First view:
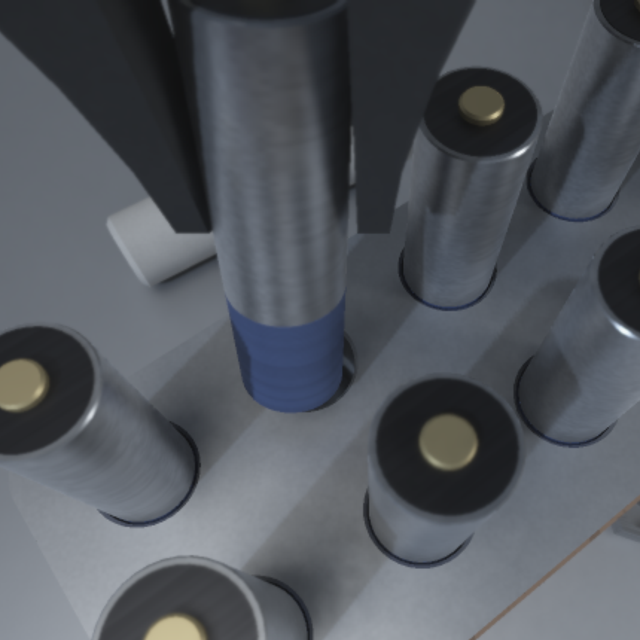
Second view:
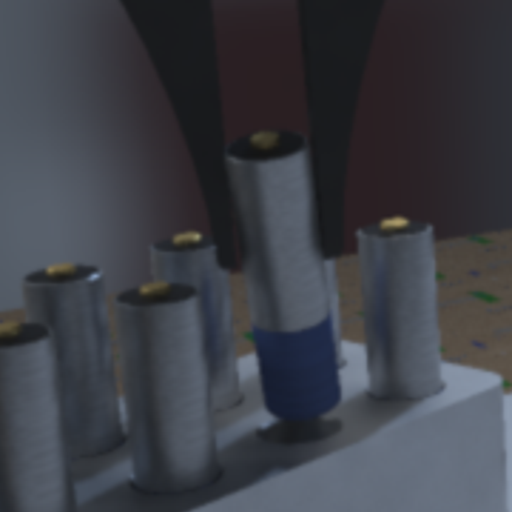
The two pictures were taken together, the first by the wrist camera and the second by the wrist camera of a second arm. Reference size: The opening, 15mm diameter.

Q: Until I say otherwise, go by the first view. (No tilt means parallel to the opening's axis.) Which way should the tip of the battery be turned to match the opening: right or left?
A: Right
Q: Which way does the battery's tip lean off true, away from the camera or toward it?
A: Toward
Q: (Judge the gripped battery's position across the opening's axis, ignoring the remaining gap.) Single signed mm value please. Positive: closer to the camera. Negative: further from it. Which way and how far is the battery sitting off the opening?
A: 2.8
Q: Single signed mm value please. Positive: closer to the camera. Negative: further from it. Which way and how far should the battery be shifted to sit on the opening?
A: -2.8
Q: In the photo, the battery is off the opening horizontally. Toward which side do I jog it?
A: The right side
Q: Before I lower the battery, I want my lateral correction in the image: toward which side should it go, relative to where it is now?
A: The right.
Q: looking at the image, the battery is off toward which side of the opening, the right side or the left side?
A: the left side
